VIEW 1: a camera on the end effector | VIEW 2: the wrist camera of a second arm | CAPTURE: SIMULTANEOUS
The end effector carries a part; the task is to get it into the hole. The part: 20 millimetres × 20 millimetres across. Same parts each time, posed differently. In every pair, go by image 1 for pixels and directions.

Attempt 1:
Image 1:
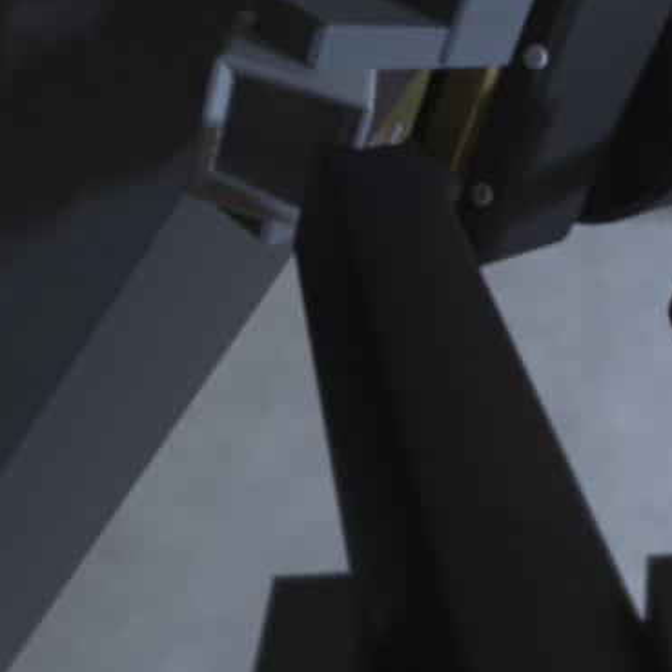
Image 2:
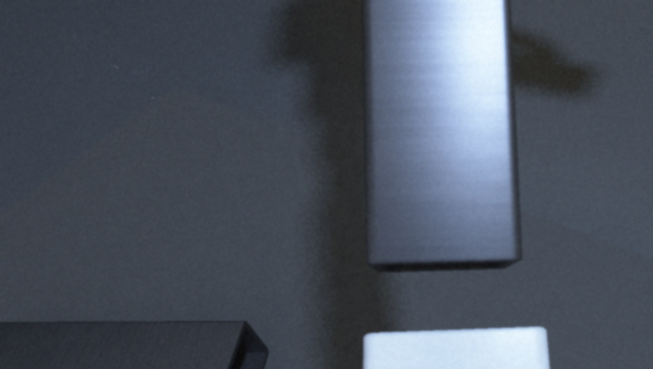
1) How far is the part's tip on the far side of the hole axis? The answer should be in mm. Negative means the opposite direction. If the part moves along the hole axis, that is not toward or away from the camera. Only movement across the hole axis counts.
+2.7
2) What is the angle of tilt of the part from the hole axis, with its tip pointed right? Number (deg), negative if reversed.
-11
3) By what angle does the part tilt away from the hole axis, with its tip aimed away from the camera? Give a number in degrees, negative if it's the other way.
-1
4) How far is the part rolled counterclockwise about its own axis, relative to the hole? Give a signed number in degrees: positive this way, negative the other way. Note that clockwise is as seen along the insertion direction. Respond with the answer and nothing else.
+2
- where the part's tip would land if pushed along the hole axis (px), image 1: (364,184)

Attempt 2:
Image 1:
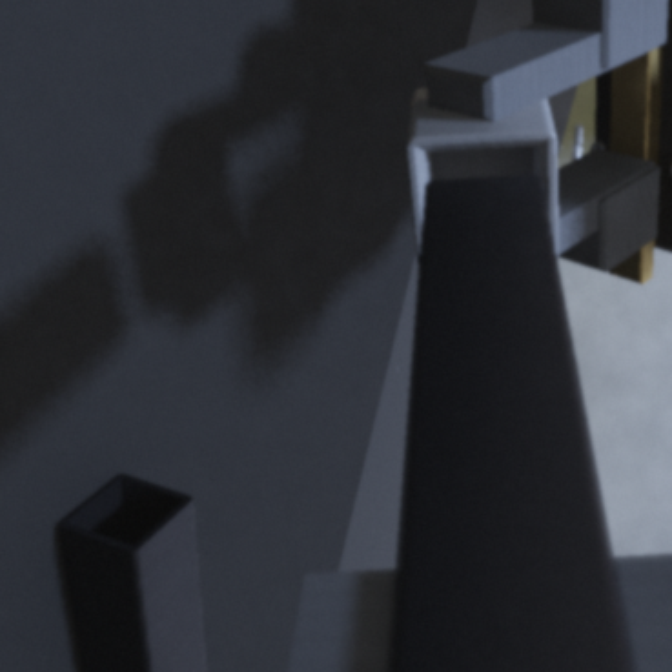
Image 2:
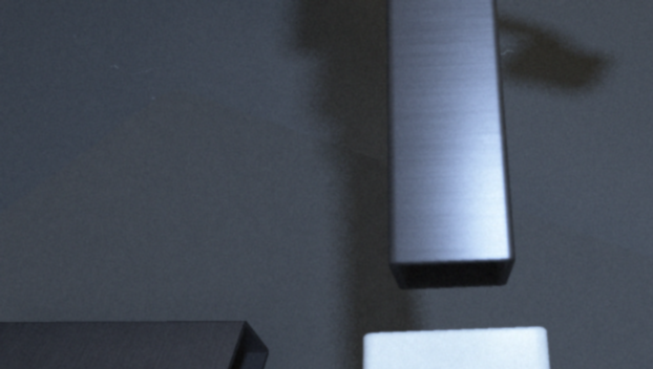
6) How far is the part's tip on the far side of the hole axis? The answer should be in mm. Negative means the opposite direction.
0.0
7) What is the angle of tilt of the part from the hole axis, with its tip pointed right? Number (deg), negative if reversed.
0
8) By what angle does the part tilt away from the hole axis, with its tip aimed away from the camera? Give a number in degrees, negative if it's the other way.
0
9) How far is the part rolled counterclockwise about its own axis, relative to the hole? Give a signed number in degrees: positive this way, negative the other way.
0
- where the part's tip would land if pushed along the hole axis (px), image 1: (484,204)

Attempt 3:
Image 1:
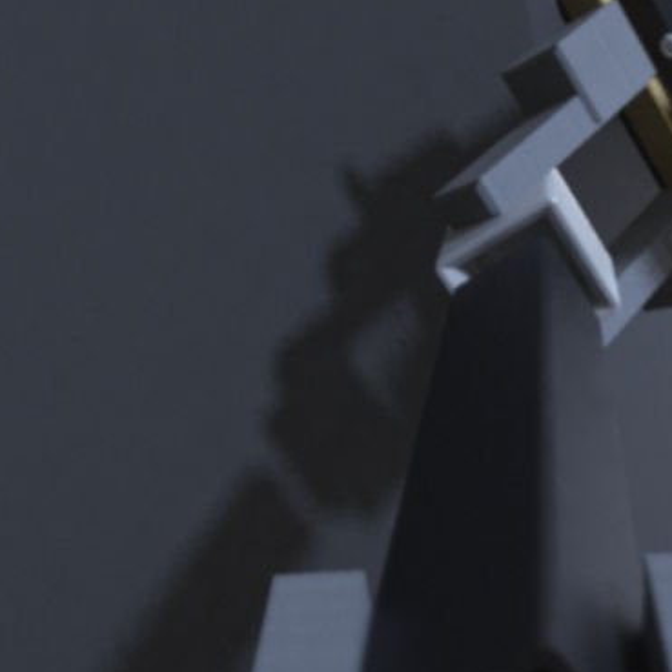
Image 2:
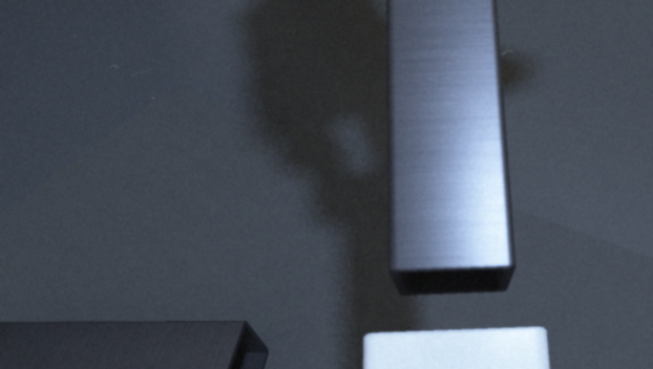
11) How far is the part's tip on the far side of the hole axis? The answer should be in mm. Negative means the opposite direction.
0.0
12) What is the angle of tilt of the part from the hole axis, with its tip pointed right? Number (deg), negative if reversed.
0
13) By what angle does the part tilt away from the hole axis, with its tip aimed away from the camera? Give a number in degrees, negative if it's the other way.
0
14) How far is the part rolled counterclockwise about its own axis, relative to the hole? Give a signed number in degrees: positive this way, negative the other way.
0
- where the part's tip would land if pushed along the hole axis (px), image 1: (527,288)

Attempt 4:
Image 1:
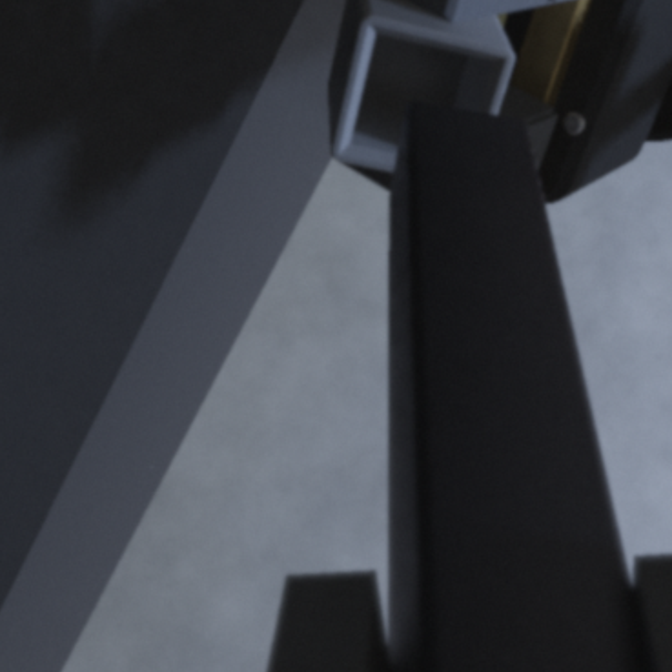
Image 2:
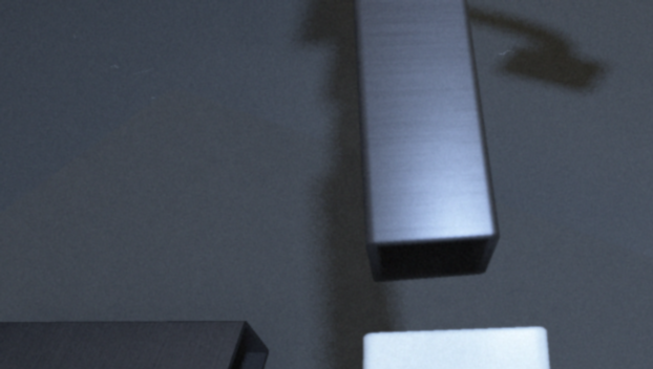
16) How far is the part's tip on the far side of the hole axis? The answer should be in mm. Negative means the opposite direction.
+5.5
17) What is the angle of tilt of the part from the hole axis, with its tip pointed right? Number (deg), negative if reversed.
+5
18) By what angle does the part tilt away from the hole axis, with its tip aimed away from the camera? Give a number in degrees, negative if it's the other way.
-2
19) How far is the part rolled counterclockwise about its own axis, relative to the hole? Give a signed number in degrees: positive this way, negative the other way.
+5
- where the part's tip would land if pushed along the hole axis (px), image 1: (447,131)
